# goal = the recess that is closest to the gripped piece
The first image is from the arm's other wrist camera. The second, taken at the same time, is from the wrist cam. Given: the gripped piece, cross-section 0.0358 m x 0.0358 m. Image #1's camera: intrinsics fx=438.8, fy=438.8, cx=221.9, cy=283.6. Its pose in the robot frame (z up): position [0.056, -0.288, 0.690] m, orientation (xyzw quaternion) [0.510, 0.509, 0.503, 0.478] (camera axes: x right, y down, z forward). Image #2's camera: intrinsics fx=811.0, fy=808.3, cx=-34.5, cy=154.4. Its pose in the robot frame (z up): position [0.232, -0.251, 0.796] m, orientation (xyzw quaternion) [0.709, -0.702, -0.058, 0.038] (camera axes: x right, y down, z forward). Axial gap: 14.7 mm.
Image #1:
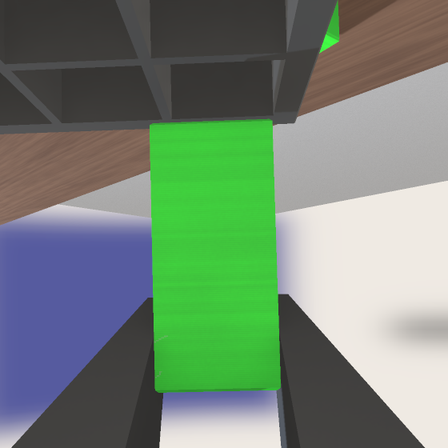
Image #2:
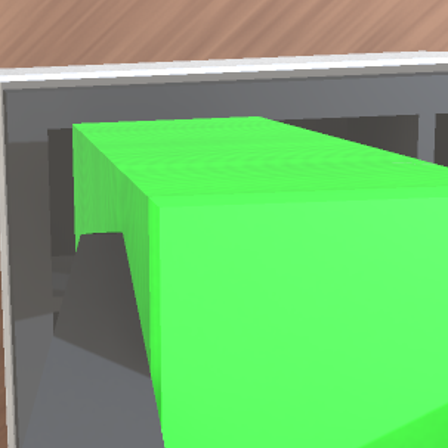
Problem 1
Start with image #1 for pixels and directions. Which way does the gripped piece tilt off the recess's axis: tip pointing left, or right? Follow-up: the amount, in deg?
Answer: 0°
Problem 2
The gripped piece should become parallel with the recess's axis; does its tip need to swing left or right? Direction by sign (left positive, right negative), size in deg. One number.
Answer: 0
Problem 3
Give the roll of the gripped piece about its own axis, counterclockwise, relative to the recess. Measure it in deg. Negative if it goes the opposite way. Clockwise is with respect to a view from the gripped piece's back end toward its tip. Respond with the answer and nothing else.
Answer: 0
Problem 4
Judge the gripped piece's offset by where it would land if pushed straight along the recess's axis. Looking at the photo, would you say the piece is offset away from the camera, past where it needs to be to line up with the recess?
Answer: Yes
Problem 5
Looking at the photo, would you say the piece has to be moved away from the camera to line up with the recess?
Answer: No
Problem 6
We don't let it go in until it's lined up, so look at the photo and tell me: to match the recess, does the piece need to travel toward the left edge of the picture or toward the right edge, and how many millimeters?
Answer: Toward the right edge, 2.9 mm
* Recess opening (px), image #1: [221, 93]
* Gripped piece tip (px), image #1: [213, 141]
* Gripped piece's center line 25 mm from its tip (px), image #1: [215, 216]
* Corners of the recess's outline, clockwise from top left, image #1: [153, 65], [285, 59], [273, 115], [171, 119]
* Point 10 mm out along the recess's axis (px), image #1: [221, 123]
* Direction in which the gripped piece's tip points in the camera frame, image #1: [-0.03, -1.00, 0.04]
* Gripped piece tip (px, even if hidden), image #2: [164, 209]
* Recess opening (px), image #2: [136, 211]
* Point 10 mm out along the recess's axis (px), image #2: [145, 221]
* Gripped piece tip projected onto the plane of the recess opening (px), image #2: [150, 195]
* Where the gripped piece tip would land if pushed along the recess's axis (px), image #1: [212, 98]
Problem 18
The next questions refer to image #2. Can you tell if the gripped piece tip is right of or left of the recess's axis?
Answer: Right
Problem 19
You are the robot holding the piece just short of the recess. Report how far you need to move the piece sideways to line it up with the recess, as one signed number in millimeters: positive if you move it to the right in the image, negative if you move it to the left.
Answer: -2.9 mm
